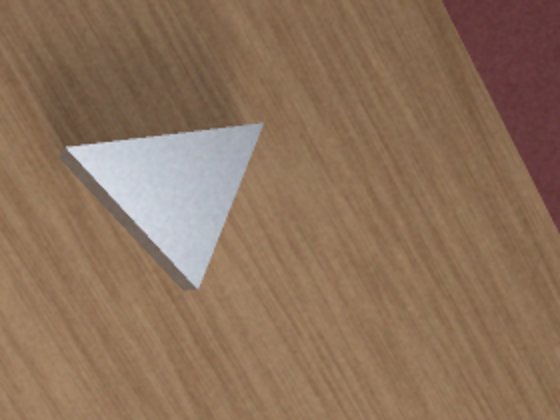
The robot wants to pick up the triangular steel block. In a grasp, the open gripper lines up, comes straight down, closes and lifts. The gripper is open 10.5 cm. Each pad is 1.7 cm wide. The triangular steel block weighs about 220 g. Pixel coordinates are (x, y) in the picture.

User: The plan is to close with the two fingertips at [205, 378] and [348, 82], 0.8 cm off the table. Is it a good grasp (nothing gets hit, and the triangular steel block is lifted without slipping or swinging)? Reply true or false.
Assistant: false
